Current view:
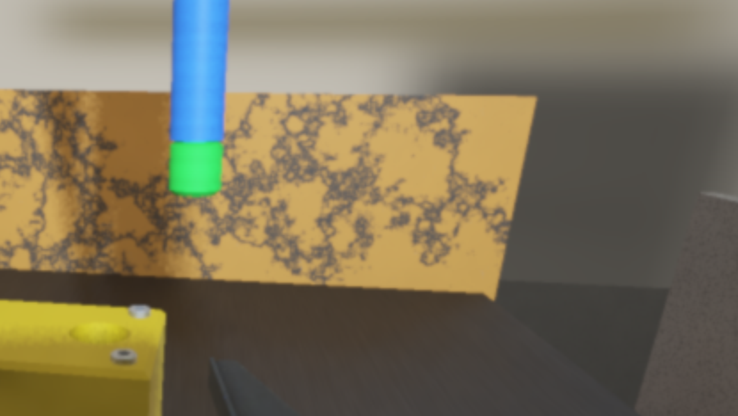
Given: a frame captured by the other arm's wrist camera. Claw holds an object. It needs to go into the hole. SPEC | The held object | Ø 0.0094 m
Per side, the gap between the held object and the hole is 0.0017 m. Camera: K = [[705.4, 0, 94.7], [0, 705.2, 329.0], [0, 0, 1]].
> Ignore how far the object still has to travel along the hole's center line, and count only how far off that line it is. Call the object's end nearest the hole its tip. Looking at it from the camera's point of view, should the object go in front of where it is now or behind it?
behind
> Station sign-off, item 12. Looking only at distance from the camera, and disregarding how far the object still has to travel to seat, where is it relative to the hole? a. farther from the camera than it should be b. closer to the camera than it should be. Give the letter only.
b
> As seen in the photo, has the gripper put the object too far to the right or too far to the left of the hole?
It has put it too far to the right.
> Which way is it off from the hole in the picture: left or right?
Right
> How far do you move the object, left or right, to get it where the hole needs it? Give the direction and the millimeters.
17 mm left
